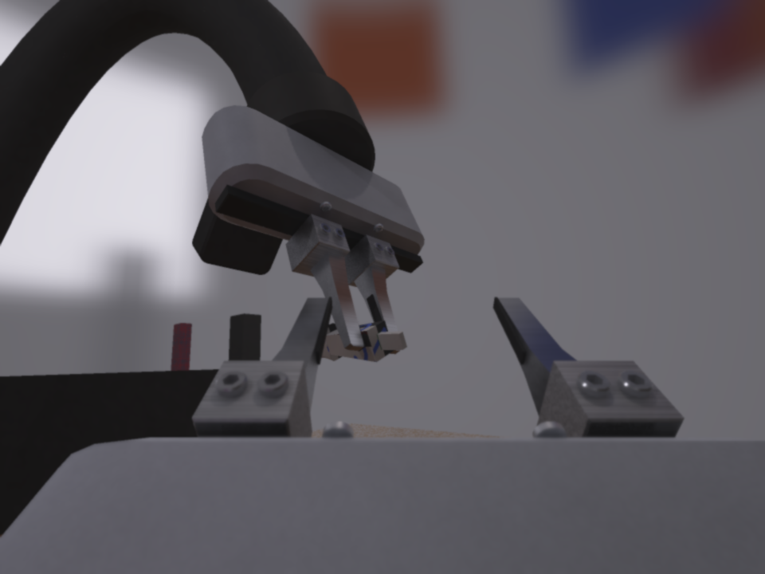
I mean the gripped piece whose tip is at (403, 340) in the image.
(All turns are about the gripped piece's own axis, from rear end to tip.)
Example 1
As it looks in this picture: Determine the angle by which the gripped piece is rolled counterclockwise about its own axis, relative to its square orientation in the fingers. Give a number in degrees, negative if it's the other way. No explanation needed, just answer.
28

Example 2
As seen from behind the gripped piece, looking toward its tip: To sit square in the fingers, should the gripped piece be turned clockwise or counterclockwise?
counterclockwise

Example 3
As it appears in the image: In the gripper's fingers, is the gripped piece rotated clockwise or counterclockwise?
counterclockwise
